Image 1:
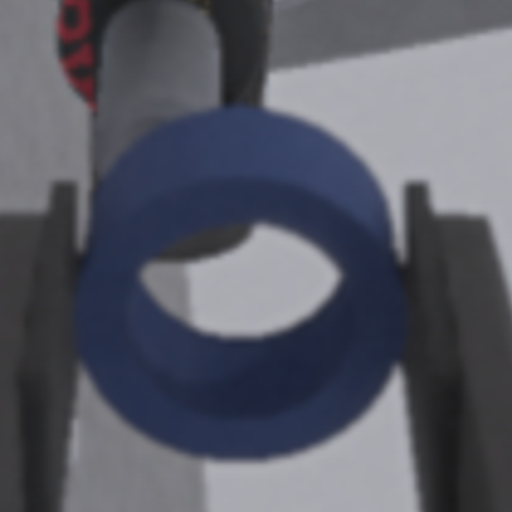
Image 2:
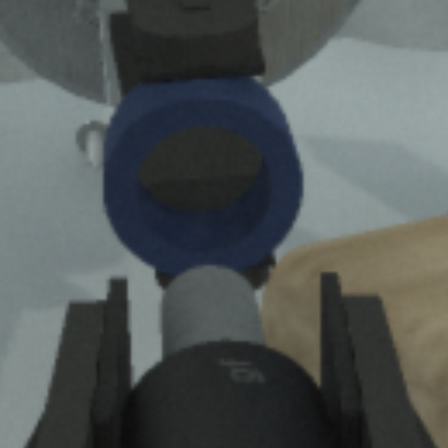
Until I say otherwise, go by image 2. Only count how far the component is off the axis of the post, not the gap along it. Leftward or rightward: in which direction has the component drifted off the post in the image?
Rightward
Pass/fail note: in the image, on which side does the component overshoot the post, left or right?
Right
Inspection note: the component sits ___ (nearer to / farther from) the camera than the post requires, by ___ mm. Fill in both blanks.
Nearer to, 5.5 mm
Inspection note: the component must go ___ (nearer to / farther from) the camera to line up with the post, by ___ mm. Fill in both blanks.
Farther from, 5.5 mm
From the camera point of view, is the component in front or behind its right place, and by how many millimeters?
In front, 5.5 mm
